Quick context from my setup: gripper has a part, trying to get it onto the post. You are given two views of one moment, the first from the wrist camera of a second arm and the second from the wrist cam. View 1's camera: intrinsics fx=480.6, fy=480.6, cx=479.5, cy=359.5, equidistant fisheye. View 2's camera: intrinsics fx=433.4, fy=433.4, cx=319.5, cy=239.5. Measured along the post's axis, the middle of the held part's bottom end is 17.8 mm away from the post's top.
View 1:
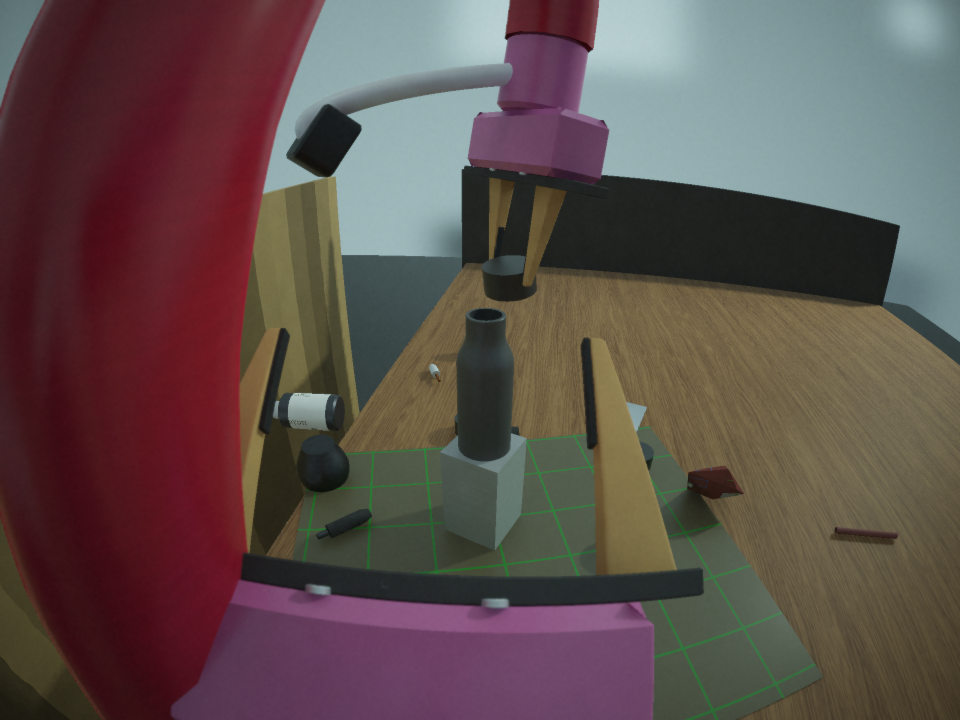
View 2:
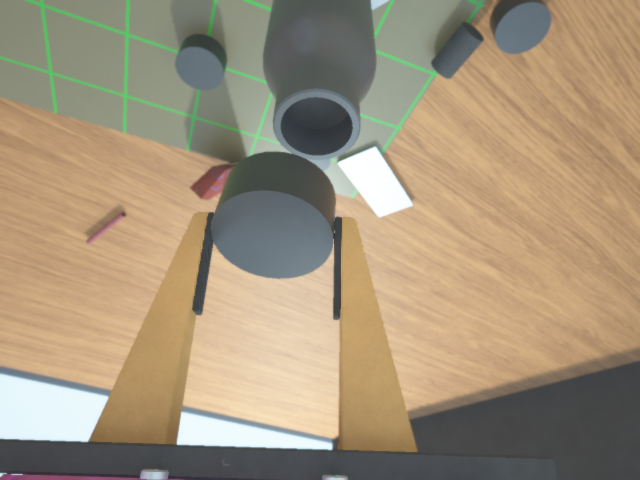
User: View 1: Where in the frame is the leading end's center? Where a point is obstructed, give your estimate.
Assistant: (510, 290)

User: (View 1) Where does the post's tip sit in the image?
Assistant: (485, 314)

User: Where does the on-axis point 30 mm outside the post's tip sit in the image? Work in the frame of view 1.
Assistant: (486, 270)

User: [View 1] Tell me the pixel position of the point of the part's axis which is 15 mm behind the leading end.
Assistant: (508, 268)

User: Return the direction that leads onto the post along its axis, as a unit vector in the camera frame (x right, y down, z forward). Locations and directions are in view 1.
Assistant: [0.00, 0.89, 0.45]

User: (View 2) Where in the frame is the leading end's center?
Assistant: (280, 198)

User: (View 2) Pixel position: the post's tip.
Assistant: (316, 128)

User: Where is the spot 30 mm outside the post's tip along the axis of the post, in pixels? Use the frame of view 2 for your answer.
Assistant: (313, 202)

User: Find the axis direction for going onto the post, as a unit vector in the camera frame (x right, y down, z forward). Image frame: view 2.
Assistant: [0.02, -0.80, 0.60]

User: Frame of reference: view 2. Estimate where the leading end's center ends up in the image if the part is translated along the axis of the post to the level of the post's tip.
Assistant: (284, 157)

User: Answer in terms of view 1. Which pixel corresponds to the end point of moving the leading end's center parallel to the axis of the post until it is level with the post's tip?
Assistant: (509, 316)

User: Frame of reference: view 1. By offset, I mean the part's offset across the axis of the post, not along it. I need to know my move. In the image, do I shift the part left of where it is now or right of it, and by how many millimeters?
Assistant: Left of it, 16 mm

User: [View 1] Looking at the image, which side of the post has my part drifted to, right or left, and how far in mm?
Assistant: Right, 16 mm

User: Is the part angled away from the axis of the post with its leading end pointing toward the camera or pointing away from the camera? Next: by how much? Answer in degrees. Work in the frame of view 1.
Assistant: Away, 6°

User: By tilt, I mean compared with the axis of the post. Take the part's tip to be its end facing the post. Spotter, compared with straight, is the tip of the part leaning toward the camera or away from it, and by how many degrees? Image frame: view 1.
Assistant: Away from the camera, 6°

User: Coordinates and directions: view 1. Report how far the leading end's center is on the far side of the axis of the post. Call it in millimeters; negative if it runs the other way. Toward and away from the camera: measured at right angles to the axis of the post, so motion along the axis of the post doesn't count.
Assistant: -3

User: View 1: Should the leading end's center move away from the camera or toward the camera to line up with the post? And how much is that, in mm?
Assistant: Away, 3 mm

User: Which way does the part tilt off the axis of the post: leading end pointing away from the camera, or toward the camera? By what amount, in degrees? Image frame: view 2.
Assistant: Away, 8°

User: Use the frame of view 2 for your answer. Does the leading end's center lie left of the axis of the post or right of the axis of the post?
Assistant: Left

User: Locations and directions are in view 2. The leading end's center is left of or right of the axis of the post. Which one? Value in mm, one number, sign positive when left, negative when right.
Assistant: +9

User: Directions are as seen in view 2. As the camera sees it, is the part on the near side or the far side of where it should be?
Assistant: the far side
